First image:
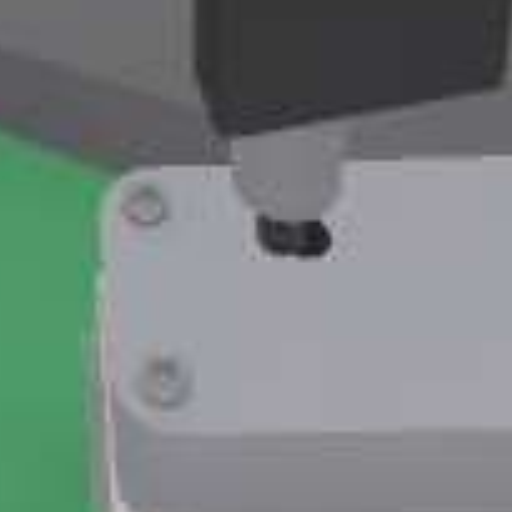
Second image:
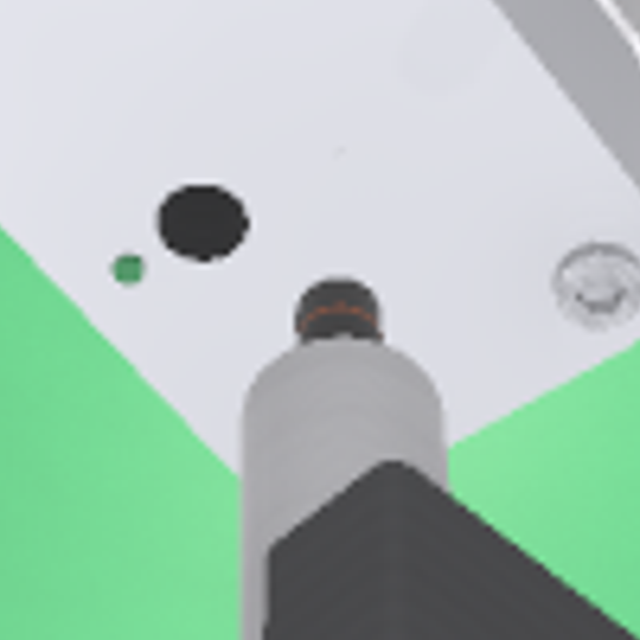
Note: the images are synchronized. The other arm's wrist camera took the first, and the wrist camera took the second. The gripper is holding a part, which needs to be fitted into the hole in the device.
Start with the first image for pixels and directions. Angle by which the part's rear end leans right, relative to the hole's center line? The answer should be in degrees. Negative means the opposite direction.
1
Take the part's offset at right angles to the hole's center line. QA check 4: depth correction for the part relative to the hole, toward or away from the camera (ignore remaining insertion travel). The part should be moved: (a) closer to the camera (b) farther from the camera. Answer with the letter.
b
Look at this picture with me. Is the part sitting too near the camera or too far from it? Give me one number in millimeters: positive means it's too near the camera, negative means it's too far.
+8 mm
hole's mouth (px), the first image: (305, 236)
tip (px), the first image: (279, 236)
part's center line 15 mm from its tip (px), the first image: (287, 149)
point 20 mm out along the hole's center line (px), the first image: (312, 121)
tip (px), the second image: (338, 311)
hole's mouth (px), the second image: (202, 223)
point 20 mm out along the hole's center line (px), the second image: (190, 424)
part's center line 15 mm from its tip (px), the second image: (344, 466)
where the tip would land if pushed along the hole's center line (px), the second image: (337, 213)
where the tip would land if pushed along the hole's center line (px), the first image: (277, 293)
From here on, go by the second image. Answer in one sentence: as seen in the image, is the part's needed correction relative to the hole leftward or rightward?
Its needed correction is leftward.
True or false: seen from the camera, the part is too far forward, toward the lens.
True
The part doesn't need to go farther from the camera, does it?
Yes, it does.
